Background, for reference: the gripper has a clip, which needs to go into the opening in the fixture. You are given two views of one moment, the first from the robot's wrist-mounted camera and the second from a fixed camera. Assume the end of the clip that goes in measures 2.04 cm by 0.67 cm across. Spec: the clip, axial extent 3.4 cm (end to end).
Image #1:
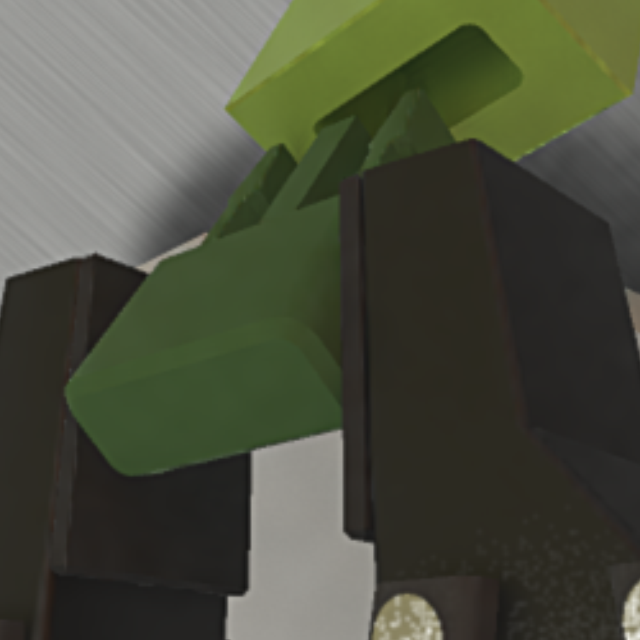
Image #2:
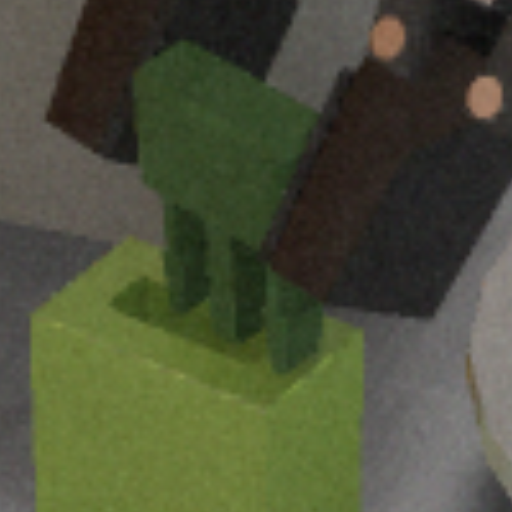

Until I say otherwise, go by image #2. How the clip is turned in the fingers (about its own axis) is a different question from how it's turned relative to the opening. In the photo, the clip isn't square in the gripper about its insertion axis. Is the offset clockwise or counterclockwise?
Counterclockwise
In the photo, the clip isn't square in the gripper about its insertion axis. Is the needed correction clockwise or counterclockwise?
Clockwise
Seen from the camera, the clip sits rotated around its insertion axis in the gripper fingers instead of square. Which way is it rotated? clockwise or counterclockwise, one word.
counterclockwise
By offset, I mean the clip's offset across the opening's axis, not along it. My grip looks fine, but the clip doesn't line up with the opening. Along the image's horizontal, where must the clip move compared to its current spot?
To the left of it.
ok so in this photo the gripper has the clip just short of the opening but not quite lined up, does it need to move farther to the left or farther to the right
farther to the left
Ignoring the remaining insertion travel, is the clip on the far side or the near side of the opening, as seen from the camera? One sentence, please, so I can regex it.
It is on the near side.
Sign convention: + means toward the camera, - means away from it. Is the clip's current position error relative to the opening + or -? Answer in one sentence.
The error is +.
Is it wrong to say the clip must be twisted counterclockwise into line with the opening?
No
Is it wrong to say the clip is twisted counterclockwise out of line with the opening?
Yes
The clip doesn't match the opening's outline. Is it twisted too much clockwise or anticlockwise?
clockwise
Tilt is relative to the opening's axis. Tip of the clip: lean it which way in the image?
Left
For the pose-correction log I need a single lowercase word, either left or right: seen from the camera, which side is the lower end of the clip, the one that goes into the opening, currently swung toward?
right
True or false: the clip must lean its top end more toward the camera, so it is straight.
False
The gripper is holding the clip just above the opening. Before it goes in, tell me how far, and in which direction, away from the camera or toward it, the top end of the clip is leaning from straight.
4 degrees, toward the camera
